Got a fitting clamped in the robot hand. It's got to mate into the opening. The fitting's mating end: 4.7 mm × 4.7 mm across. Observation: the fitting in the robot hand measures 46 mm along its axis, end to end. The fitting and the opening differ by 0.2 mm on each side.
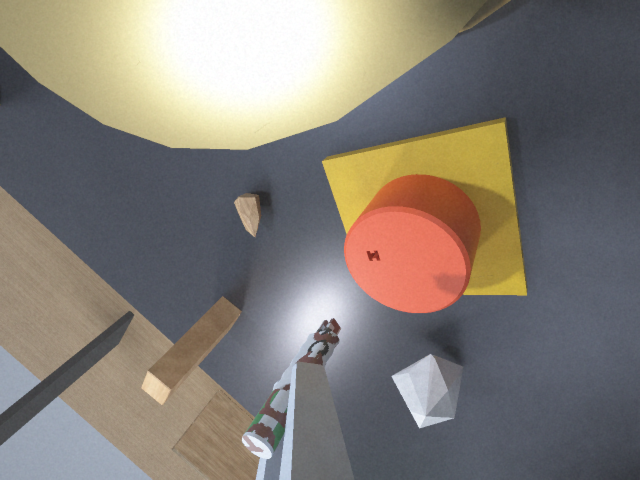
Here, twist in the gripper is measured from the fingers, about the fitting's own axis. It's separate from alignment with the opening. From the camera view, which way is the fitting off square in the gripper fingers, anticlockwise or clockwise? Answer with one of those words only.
clockwise
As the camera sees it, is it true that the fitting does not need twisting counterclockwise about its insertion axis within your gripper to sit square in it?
No
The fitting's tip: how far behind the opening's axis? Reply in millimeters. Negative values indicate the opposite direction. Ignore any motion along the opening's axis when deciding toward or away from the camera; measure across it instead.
-1.2
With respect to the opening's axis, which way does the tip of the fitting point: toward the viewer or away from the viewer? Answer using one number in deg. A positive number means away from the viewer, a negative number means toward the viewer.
1
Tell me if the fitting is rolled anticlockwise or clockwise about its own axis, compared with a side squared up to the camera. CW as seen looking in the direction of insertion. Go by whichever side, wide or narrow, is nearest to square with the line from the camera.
Clockwise
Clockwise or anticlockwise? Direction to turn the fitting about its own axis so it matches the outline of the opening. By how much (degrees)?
Can't tell exactly from this view: somewhere between 30° clockwise and 3° clockwise. I'd look again from closer, or from another side.
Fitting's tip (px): [332, 324]
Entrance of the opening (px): [373, 255]
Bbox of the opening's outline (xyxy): [366, 250, 380, 260]
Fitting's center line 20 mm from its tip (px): [305, 368]
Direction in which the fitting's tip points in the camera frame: [0.44, -0.50, 0.74]
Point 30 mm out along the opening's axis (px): [346, 300]
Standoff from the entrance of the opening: 43.8 mm
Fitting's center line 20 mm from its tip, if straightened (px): [305, 369]
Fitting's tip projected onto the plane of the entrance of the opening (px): [375, 254]
